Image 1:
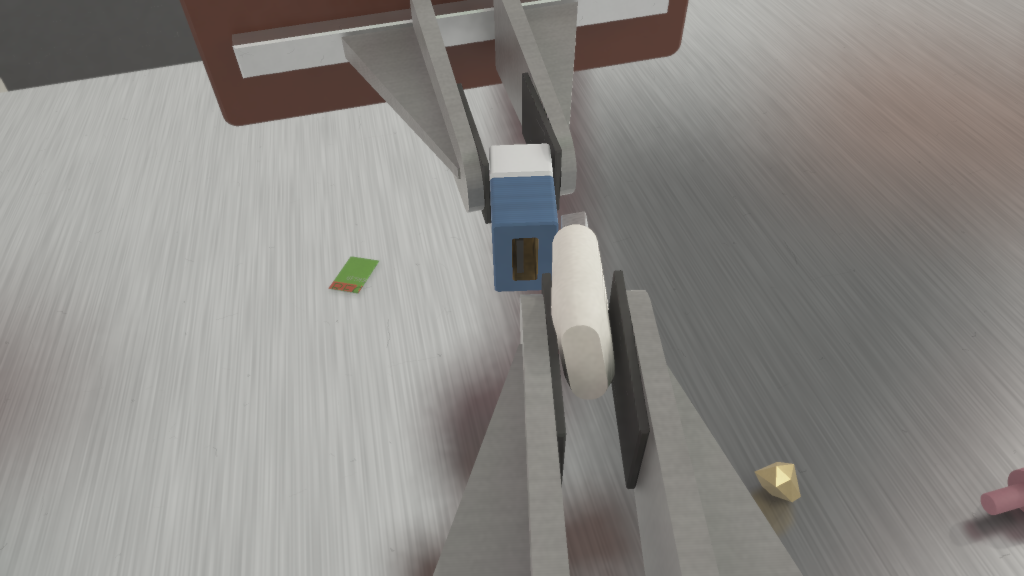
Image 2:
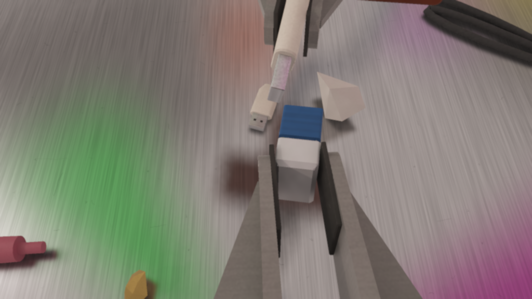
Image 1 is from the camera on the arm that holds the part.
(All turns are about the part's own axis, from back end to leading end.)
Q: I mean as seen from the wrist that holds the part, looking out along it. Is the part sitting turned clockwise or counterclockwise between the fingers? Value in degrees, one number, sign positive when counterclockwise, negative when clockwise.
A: 10
